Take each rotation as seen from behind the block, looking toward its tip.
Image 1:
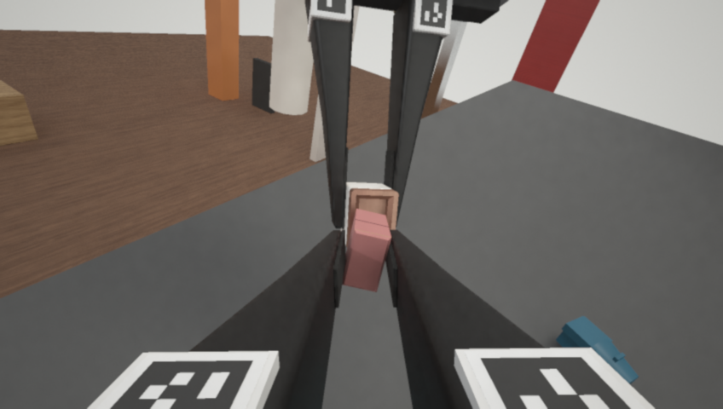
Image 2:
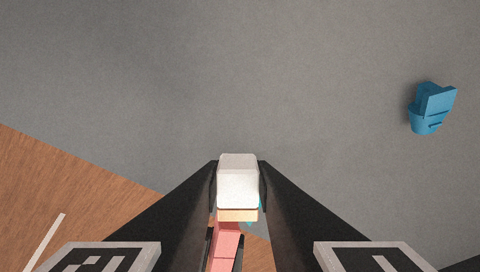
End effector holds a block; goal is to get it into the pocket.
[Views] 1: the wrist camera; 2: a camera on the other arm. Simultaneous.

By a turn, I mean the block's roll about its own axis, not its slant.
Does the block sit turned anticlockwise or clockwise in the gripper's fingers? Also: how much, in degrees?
14° clockwise
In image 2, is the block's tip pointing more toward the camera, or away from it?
Toward
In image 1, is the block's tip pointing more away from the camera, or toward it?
Away
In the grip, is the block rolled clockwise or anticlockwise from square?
Clockwise
